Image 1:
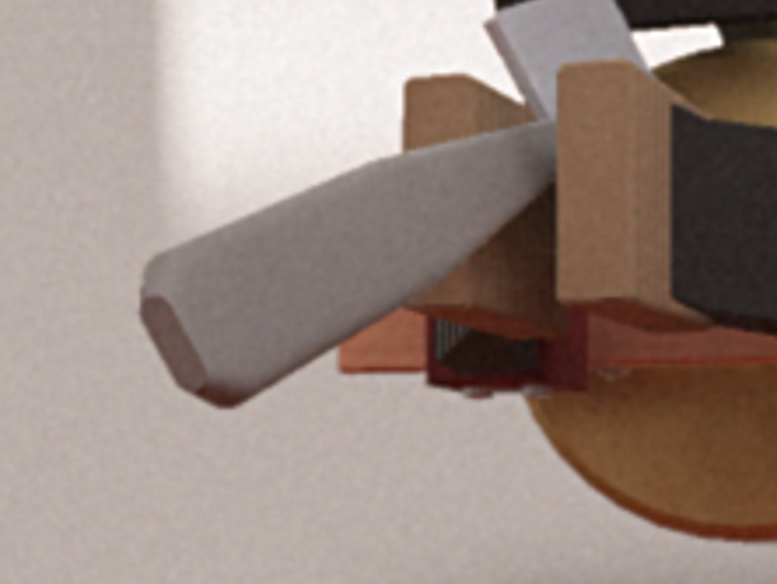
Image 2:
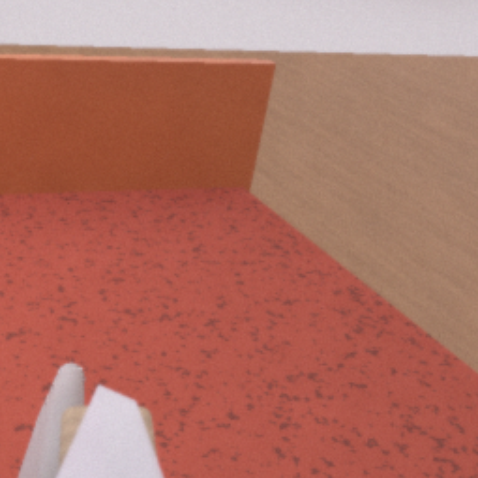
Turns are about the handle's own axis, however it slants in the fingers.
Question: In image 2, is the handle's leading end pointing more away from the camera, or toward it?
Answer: away
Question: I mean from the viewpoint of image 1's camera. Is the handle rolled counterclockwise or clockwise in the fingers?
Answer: counterclockwise
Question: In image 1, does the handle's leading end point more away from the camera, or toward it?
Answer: toward
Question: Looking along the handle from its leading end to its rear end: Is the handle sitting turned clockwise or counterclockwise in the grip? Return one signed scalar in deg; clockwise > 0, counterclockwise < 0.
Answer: -24
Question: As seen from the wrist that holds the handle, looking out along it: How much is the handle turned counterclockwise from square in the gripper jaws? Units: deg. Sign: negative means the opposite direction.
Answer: -24
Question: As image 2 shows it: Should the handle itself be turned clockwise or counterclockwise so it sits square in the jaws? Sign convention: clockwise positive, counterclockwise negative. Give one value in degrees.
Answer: -24
